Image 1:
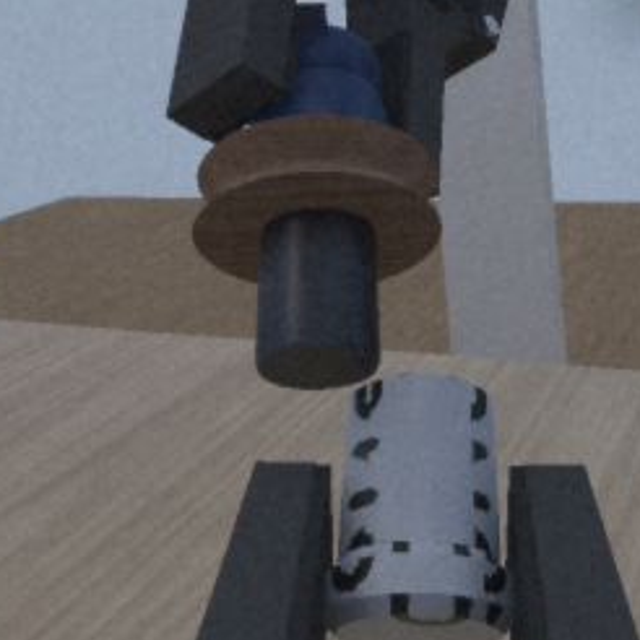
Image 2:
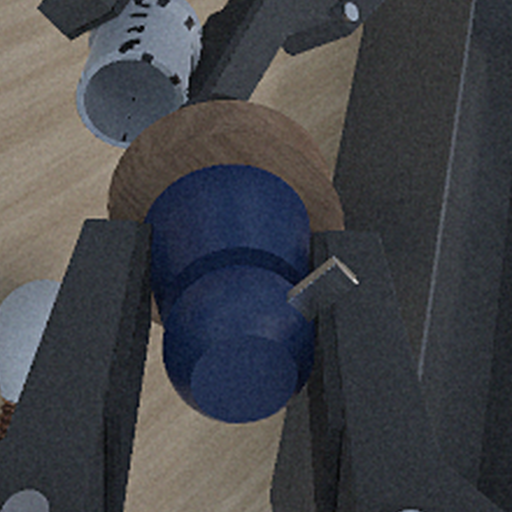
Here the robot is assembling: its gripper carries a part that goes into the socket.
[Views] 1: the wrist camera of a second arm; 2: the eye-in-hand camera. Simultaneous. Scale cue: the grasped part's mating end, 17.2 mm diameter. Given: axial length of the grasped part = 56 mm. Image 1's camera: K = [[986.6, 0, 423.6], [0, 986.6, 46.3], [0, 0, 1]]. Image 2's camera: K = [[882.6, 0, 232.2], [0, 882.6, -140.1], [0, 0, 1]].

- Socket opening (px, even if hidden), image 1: (420, 405)
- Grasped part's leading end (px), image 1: (318, 368)
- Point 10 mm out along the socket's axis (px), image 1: (421, 339)
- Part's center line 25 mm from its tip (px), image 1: (318, 207)
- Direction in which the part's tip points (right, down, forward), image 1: [0.06, 0.78, -0.62]
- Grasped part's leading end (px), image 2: (212, 132)
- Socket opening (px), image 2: (130, 101)
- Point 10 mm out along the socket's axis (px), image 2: (123, 131)
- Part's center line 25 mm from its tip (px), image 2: (223, 220)
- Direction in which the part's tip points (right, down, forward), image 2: [-0.10, -0.26, 0.96]
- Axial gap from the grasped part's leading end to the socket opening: 1.4 mm
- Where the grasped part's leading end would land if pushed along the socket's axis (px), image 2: (212, 128)
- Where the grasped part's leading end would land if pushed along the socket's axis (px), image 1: (317, 378)
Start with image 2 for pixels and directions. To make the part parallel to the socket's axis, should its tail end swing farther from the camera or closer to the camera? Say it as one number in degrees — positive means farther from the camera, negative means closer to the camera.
1
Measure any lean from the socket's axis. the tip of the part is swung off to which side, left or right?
left
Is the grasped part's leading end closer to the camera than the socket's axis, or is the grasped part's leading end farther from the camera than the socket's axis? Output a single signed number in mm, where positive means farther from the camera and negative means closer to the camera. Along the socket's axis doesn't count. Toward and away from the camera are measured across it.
3.0
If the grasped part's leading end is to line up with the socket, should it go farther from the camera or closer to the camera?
Closer
